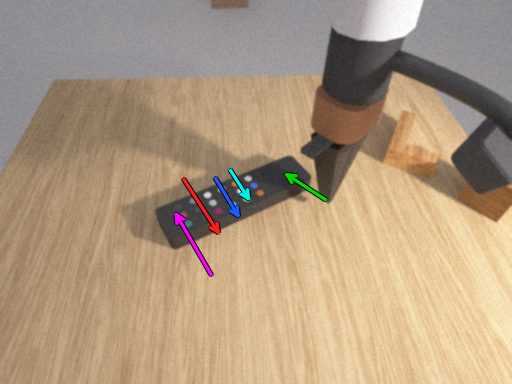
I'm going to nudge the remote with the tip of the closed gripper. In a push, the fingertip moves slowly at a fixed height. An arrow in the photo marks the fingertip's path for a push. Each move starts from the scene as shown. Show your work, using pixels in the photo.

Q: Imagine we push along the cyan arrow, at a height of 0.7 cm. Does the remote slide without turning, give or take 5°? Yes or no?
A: Center of mass: [237, 198]
Path: [230, 170] to [248, 198]
Looking along the push, its line passes 1.1 cm left of the center of mass.
Pushing on the left turns it clockwise.
Answer: No

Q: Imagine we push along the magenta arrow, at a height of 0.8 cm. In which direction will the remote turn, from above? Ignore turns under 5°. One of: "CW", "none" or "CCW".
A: Center of mass: [237, 198]
Path: [211, 274] to [176, 214]
Looking along the push, its line passes 6.4 cm left of the center of mass.
Pushing on the left turns it clockwise.
Answer: CW
